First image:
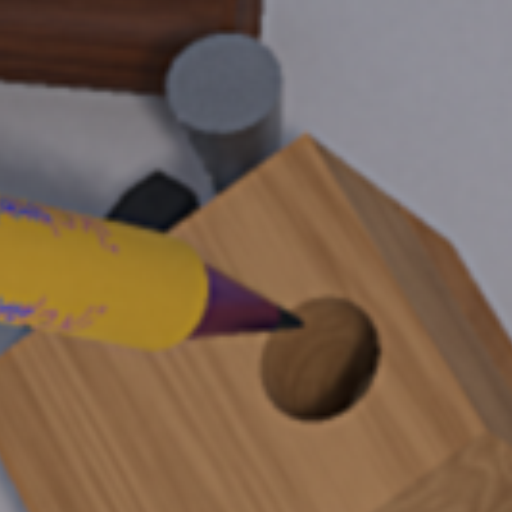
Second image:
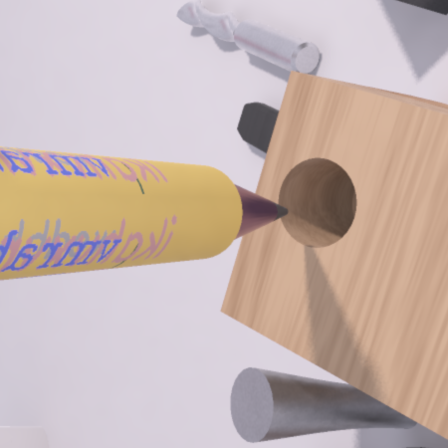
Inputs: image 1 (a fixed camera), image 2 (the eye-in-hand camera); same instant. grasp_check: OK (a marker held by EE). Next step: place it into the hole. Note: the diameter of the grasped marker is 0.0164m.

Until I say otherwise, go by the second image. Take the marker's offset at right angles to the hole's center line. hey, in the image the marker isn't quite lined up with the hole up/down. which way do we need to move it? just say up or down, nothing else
up
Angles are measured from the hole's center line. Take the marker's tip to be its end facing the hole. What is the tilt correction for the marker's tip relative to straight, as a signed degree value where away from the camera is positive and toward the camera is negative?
-11°
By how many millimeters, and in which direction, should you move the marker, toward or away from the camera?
3 mm toward the camera
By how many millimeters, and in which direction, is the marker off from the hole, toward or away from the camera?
3 mm away from the camera
